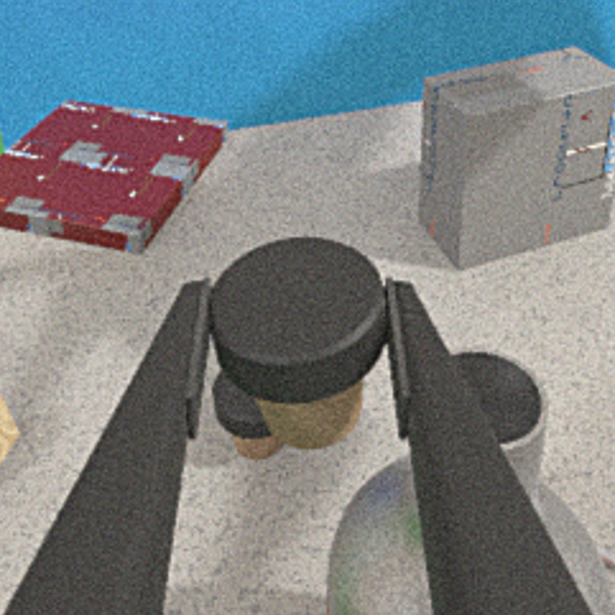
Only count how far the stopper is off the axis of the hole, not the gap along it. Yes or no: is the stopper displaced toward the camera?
Yes
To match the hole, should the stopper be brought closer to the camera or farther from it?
Farther
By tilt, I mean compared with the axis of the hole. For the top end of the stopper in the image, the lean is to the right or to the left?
left
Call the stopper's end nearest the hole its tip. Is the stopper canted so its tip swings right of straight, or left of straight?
Right
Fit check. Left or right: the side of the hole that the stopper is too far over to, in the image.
Left
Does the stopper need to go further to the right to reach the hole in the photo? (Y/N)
Y
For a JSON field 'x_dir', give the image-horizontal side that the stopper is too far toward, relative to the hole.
left
